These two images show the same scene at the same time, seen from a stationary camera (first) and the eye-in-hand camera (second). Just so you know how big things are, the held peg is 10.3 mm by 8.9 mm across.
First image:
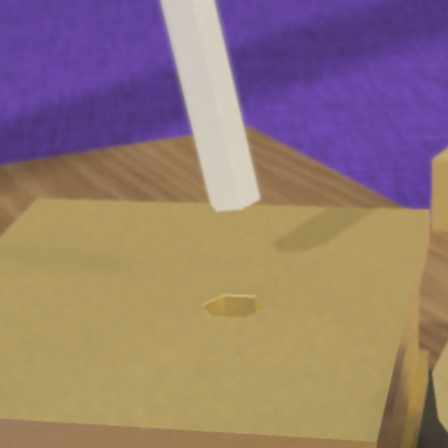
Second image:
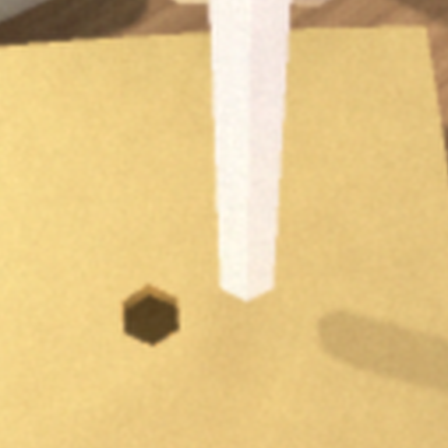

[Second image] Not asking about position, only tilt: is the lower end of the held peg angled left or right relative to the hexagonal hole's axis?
Right
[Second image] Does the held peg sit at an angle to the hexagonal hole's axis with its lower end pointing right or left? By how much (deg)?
Right, 3.8°
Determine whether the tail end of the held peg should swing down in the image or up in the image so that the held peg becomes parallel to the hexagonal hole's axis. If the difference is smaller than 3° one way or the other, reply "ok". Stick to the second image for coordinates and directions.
Down
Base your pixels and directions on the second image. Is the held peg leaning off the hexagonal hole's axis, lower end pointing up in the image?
No
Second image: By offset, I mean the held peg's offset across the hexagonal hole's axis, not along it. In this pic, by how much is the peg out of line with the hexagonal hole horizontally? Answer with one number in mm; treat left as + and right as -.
-16.5 mm
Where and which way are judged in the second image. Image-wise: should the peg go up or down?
Down
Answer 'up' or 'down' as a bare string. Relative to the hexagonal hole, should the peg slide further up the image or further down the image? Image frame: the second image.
down
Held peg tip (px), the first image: (235, 202)
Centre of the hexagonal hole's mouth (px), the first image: (234, 305)
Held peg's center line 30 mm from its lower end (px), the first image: (200, 55)
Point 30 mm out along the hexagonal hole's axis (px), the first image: (228, 151)
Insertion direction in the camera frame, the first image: [0.04, 0.94, 0.33]
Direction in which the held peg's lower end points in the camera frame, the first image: [0.23, 0.91, 0.33]
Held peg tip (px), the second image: (246, 275)
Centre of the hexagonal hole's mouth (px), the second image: (151, 315)
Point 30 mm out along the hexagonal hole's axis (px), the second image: (149, 271)
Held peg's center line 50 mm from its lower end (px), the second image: (248, 113)
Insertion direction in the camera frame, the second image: [-0.07, 0.16, 0.98]
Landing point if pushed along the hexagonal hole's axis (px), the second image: (241, 295)
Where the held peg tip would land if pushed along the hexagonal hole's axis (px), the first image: (238, 273)
